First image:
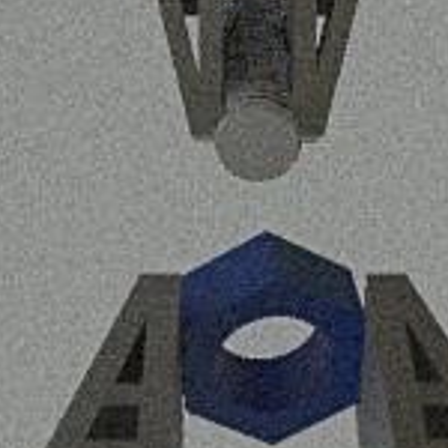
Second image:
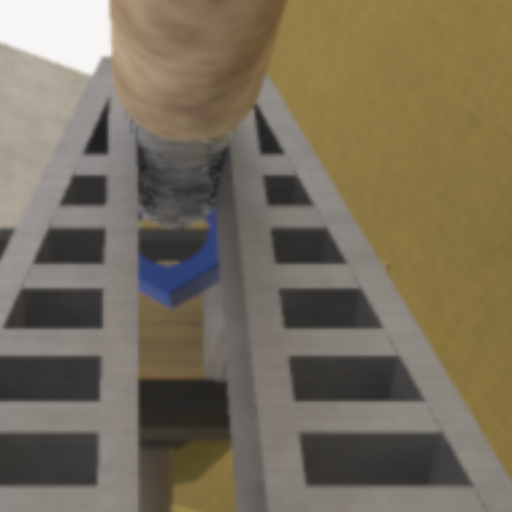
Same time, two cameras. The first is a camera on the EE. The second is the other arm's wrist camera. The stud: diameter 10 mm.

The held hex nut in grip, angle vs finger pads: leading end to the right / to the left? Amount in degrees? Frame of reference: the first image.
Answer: 5.0° left
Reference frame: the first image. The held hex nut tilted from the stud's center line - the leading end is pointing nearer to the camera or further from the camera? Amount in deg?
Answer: 2.5° further
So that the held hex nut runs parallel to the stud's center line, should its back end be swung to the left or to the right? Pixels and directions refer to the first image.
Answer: Left
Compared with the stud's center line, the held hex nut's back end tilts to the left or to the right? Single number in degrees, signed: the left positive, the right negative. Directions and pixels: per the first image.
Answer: -5.1
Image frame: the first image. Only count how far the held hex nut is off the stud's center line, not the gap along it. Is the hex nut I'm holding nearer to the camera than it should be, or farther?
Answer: It's farther than it should be.
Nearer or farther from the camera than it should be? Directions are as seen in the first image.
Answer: farther
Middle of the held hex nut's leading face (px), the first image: [264, 313]
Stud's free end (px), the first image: [257, 145]
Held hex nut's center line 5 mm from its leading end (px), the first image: [270, 343]
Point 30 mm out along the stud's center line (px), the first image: [264, 308]
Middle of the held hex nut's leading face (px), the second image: [168, 224]
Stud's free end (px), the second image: [174, 184]
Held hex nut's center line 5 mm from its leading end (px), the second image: [170, 235]
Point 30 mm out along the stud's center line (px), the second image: [167, 246]
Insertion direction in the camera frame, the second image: [0.00, -0.32, -0.95]
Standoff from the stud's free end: 27.6 mm
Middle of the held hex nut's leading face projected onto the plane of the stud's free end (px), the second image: [174, 163]
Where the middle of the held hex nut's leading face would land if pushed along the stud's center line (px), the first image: [258, 164]
